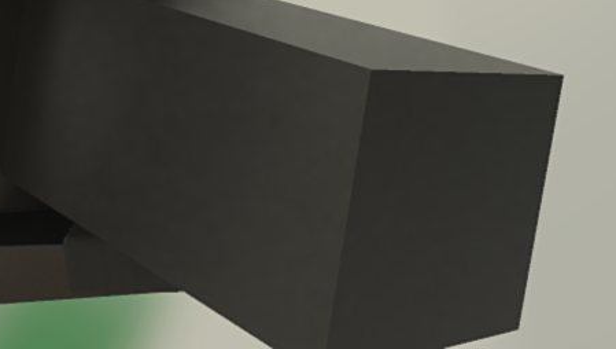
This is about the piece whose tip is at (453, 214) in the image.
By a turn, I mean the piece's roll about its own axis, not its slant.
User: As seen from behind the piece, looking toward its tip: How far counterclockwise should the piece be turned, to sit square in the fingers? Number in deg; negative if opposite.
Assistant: -14
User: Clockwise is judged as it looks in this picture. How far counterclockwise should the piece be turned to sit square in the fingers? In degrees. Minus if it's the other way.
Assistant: 14
